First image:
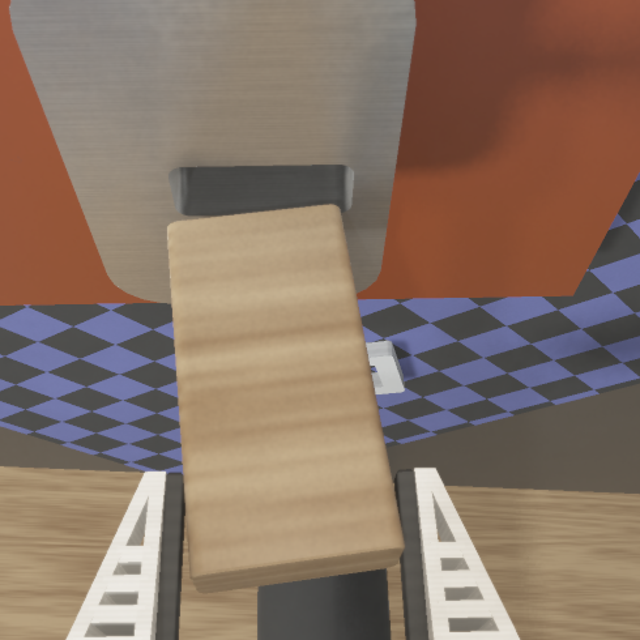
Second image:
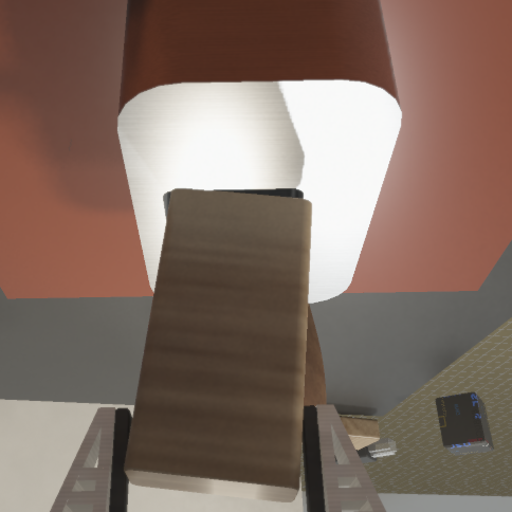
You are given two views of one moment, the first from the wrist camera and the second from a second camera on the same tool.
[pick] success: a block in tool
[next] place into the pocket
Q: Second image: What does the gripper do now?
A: Tilt the block's rear end 7° right, pivoting on its tip. Move the block 1.5 mm left and 5.7 mm away from the camera. Then push it straight in.
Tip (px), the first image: (254, 232)
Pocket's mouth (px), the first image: (262, 191)
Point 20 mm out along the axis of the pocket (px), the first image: (261, 304)
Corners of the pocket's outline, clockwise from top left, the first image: (166, 167), (354, 164), (351, 213), (177, 216)
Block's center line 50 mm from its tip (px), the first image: (296, 553)
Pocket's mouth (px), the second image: (233, 207)
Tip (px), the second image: (241, 209)
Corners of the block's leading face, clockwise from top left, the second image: (170, 185), (313, 198), (307, 231), (174, 219)
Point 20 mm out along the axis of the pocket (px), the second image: (235, 295)
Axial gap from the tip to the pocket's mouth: 4.1 mm
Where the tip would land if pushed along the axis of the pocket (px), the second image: (240, 192)
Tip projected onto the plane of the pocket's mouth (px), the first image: (255, 211)
